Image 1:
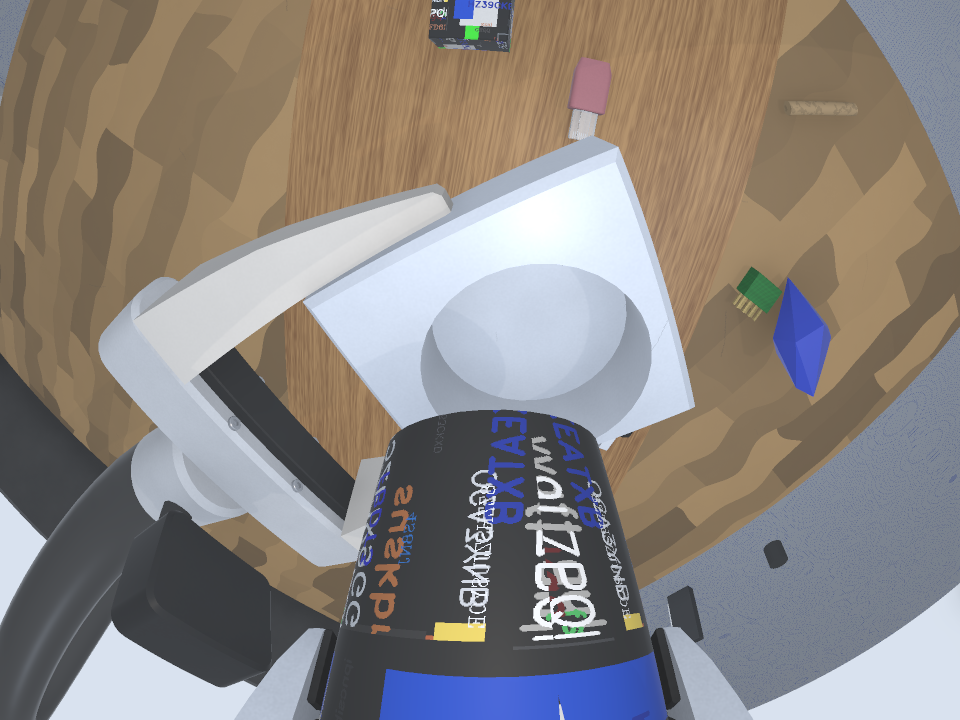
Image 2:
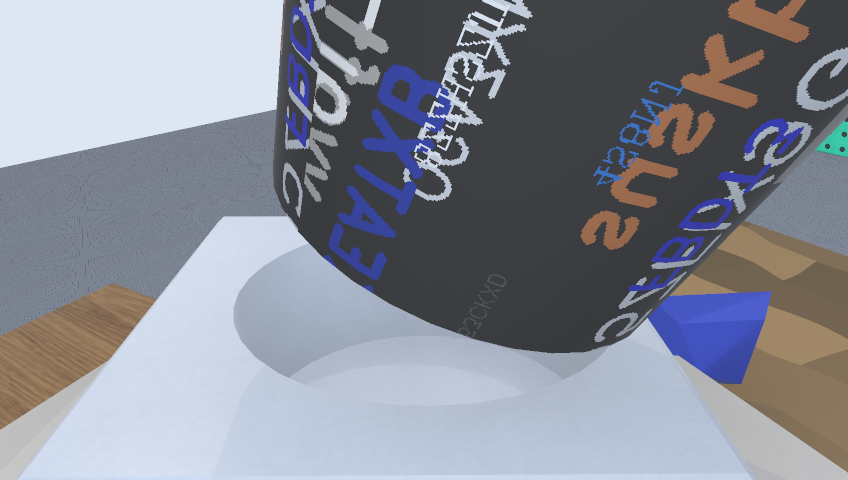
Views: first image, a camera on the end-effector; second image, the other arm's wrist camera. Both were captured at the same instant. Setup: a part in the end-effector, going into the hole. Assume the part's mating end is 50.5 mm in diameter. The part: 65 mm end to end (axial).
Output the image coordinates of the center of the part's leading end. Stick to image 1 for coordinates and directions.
(493, 457)

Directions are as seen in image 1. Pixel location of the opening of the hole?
(538, 374)

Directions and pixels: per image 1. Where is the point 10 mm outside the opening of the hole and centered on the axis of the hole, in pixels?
(542, 398)

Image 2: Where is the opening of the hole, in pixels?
(426, 291)

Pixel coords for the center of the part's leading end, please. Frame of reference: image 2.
(466, 215)

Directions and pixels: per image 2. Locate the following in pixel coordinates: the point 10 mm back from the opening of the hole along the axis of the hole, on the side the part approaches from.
(426, 234)

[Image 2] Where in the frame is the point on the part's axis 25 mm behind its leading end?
(548, 30)

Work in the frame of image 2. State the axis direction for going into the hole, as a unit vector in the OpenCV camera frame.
[0.00, 0.92, 0.38]

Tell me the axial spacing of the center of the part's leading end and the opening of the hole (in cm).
1.9 cm

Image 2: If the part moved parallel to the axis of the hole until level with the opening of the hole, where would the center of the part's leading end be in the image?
(462, 340)

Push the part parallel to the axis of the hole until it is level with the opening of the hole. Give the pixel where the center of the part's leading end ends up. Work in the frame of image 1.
(492, 407)

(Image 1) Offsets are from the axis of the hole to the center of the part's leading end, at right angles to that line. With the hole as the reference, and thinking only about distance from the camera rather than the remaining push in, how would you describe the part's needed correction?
Closer to the camera

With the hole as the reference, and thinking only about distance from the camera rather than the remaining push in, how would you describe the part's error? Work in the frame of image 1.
Further from the camera than the target

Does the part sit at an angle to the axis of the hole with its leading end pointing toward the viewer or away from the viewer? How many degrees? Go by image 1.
Toward, 21°

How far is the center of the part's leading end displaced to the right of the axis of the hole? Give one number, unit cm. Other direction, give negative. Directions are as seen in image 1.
-1.3

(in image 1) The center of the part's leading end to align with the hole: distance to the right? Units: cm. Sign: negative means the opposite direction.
1.3

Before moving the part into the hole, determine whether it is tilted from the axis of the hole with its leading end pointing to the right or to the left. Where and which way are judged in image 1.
Right

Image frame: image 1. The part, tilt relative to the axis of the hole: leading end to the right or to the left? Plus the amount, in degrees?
Right, 2°

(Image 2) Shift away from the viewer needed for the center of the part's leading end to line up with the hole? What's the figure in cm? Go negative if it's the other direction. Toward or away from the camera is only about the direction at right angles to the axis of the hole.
1.5

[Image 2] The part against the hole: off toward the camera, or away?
toward the camera
